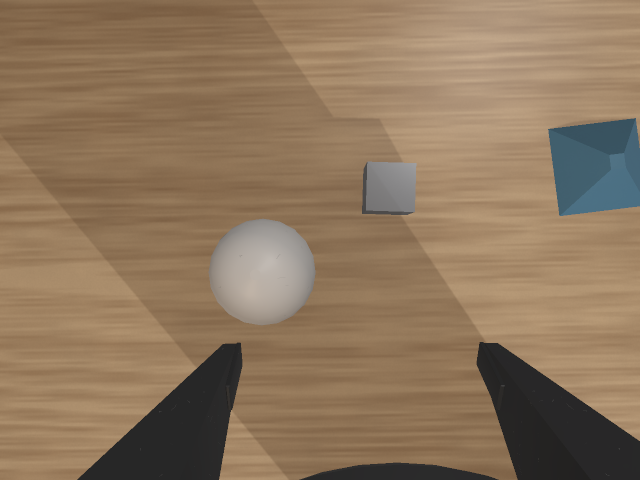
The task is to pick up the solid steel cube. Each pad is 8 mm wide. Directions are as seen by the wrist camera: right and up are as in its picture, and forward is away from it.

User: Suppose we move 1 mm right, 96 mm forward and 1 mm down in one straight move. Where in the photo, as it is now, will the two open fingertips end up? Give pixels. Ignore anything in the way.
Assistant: (275, 310) and (415, 309)

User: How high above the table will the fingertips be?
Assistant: 17 mm

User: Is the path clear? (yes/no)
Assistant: no

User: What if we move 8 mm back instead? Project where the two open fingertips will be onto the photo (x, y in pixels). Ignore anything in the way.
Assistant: (237, 360) and (487, 359)

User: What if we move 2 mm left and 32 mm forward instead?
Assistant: (252, 332) and (443, 331)

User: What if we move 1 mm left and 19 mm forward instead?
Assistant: (247, 339) and (454, 339)

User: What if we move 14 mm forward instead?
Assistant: (249, 343) and (463, 342)

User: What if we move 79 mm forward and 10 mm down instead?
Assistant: (270, 335) and (420, 335)

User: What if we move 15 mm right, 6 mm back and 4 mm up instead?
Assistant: (293, 342) and (540, 342)

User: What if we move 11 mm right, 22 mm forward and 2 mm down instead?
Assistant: (286, 344) and (490, 344)

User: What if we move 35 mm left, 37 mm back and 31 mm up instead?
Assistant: (49, 245) and (368, 244)
